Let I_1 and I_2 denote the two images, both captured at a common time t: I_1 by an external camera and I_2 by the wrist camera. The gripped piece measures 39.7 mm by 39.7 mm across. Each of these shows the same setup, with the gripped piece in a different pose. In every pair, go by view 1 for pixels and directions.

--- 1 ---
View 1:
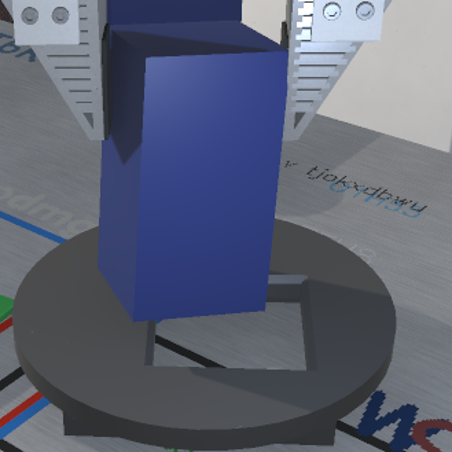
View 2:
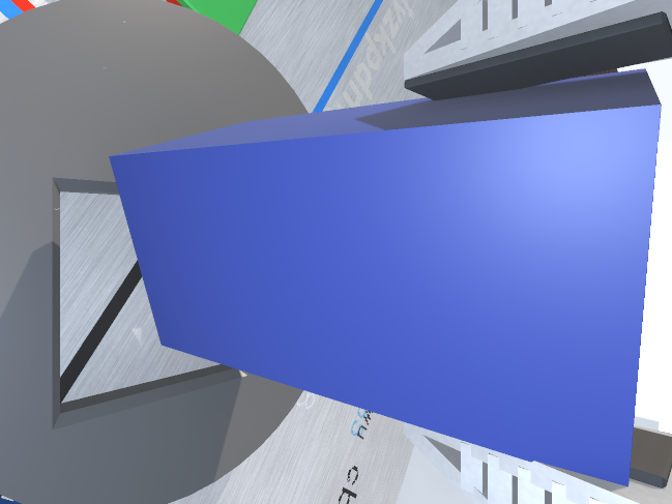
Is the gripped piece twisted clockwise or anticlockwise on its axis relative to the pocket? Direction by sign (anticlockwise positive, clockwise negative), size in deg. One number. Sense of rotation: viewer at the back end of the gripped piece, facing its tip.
19

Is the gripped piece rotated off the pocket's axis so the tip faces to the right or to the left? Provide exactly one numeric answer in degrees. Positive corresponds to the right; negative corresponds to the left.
-3

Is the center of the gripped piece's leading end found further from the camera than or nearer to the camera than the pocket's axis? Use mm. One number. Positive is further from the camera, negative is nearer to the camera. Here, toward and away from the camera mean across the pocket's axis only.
7.5

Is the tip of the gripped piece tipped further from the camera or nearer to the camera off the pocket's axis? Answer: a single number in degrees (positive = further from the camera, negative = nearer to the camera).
-10
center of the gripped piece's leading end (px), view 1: [178, 288]

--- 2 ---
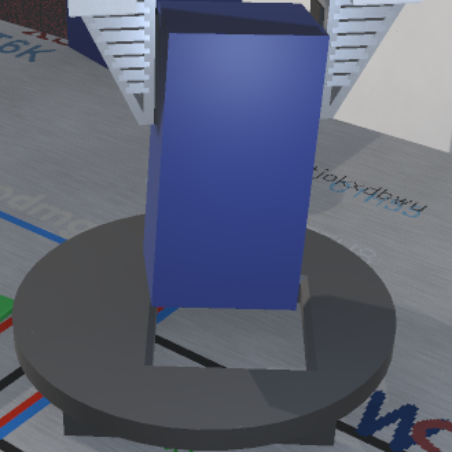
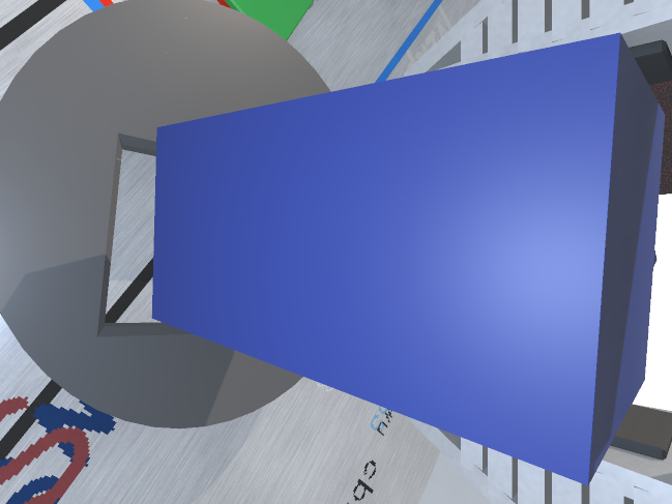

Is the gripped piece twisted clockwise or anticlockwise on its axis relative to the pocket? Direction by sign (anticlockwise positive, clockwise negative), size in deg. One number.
6

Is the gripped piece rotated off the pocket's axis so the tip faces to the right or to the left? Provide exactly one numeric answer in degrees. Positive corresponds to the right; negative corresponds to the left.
-3

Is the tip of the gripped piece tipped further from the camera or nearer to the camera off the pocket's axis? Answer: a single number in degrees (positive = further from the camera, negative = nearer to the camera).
-10
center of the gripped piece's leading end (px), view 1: [215, 278]
